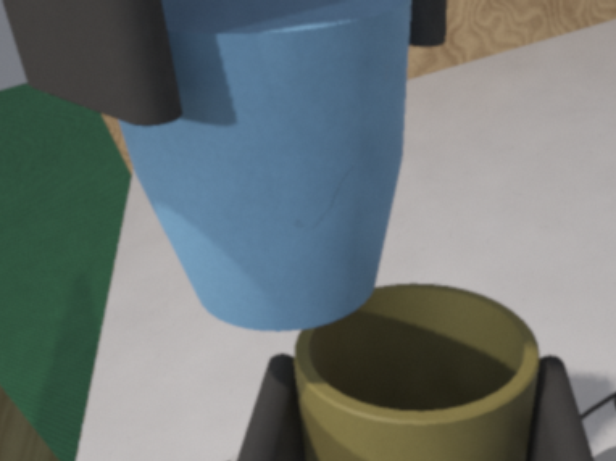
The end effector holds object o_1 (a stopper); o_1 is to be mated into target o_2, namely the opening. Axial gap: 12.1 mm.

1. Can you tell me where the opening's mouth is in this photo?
(416, 342)

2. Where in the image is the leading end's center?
(287, 279)

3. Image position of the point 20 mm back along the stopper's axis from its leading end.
(270, 144)

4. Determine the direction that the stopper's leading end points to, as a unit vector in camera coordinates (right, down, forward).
[-0.01, 0.76, 0.65]

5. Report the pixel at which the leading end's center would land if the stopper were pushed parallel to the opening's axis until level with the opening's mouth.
(295, 348)

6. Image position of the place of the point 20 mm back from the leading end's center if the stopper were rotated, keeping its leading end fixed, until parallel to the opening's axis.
(271, 141)

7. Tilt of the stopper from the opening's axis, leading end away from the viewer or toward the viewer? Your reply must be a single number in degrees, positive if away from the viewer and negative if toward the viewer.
+3

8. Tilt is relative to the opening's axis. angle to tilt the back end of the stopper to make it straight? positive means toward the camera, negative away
-3°
